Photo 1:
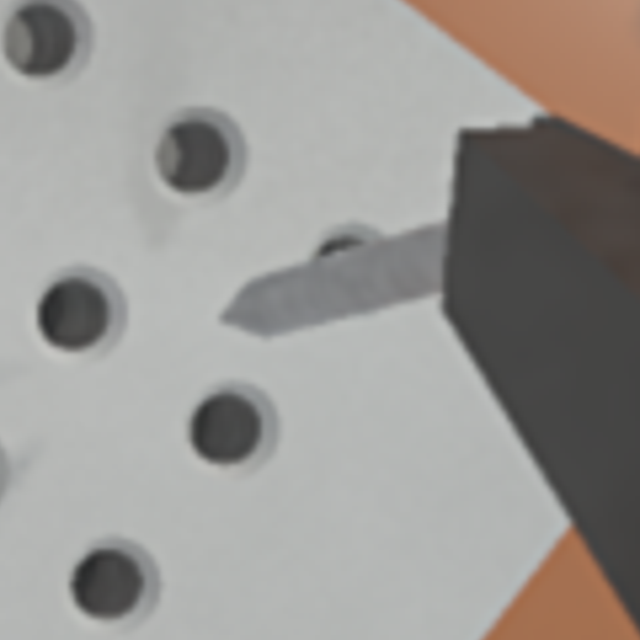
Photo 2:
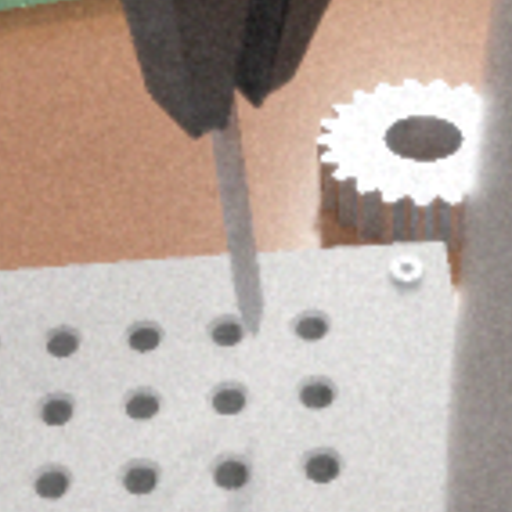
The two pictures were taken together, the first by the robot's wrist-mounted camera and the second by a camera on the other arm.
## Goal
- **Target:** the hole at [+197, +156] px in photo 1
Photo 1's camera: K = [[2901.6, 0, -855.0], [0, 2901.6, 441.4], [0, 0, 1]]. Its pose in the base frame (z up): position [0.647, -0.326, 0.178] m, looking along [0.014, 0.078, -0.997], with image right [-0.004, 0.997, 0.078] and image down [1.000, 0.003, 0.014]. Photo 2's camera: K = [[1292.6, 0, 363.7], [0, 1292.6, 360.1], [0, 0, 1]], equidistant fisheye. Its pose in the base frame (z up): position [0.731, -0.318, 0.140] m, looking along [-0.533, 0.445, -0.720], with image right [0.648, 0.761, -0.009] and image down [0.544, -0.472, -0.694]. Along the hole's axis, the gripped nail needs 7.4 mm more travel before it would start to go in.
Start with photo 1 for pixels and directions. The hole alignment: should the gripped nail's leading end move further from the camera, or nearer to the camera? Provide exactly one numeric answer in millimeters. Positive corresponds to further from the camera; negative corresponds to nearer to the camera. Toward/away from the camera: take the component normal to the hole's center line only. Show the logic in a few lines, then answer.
Photo 1: tip at (222, 318), hole at (197, 156)
Photo 2: tip at (255, 336), hole at (227, 330)
Let g be the gap along the axis, d the offset away from photo 1's camera, and s the offset downward in photo 1
s ≈ 8.3 mm
In photo 1 it looks 1.3 mm out along the axis: 0.36 g + 0.93 d - 0.07 s = 1.3
In photo 2 it looks -1.1 mm out along the axis: 0.65 g + 0.36 d - 0.67 s = -1.1
Solving: g = 7.3 mm, d = -0.8 mm
So: 0.8

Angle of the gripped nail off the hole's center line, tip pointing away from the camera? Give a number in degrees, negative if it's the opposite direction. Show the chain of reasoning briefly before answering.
Tip at (222, 318)
20 mm back along its center line: (432, 259)
If it were straight, that would be at (400, 340)
The difference has a component of 28.5 px further from the camera
At about 22.43 px/mm, that's 28.5 / 22.43 = 1.3 mm
Its rear end leans asin(1.3 / 20) = 4° that way, so its tip points nearer to the camera
So: -4
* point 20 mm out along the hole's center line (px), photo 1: (363, 153)
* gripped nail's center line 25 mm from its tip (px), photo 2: (228, 152)
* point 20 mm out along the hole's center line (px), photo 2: (212, 216)
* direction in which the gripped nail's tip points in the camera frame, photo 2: [0.06, 0.75, 0.65]
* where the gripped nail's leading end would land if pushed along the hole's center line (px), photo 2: (259, 376)
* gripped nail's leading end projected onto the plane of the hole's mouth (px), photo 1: (168, 312)

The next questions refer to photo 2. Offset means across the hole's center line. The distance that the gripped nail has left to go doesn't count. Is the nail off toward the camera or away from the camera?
toward the camera

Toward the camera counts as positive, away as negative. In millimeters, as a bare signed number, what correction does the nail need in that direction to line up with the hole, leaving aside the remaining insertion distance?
-7.7

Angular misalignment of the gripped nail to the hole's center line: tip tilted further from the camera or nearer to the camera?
nearer
